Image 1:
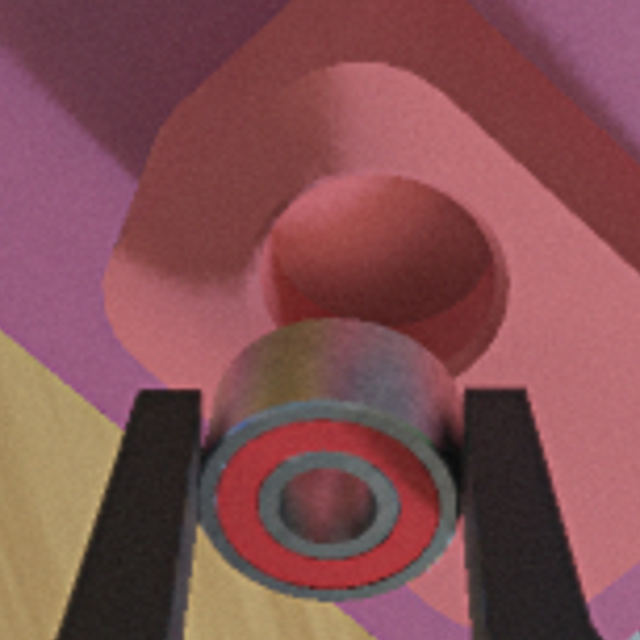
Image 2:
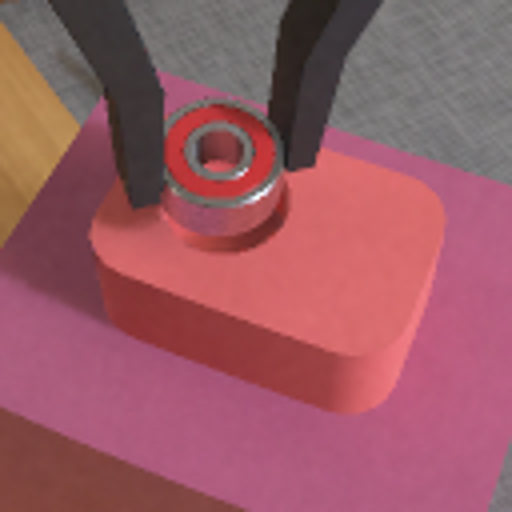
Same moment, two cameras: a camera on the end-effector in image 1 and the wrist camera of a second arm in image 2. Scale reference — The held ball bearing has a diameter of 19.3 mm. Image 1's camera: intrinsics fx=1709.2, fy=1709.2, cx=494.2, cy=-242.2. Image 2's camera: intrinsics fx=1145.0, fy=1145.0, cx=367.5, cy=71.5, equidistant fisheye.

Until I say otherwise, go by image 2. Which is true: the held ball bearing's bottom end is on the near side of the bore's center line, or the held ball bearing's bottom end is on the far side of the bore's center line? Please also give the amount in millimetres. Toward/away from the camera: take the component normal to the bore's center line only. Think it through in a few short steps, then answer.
Image 2: leading end at (218, 181), bore at (223, 198)
Image 1: leading end at (338, 418), bore at (377, 286)
Let g be the gap along the axis, d the offset away from image 2's camera, and s the offset to the right in image 2
s ≈ -0.7 mm
In image 2 it looks 2.7 mm out along the axis: 0.59 g + 0.81 d = 2.7
In image 1 it looks 9.9 mm out along the axis: 0.56 g - 0.81 d + 0.19 s = 9.9
Solving: g = 11.1 mm, d = -4.7 mm
So: 4.7 mm to the near side
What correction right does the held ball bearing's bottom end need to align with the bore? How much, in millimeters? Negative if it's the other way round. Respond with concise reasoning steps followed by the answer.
Leading end at (218, 181), bore at (223, 198)
Gap along the axis ≈ 11.1 mm
Pushed straight in, it lands at (219, 223)
Its miss has a component of 4.5 px left
Scale that way ≈ 6.2 px/mm
Offset = 4.5 / 6.2 = 0.7 mm
So: 0.7
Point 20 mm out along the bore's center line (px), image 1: (358, 449)
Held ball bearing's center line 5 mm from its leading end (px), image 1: (332, 468)
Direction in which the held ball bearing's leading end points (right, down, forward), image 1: [0.00, -0.38, 0.92]
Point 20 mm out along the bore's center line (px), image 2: (221, 119)
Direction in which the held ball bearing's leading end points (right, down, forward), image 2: [-0.12, 0.60, 0.79]
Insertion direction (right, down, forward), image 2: [-0.08, 0.67, 0.73]
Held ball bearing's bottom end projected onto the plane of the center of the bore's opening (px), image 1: (350, 330)
